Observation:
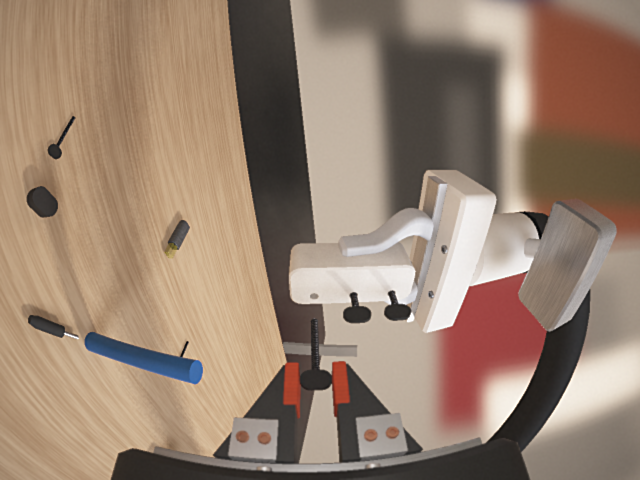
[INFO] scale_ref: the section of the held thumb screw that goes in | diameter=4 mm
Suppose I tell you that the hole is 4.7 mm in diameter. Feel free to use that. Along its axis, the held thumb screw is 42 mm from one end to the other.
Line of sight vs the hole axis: 43 degrees
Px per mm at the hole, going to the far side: 1.3
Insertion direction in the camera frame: [-0.02, -0.51, 0.86]
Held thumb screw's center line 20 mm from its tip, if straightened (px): (315, 350)
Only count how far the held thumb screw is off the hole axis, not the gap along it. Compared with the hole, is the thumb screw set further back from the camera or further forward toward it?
Further back
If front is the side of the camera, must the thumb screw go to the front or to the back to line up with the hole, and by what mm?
To the front, 8.7 mm.
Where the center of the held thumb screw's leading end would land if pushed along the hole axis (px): (313, 307)
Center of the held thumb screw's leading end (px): (314, 320)
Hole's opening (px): (314, 296)
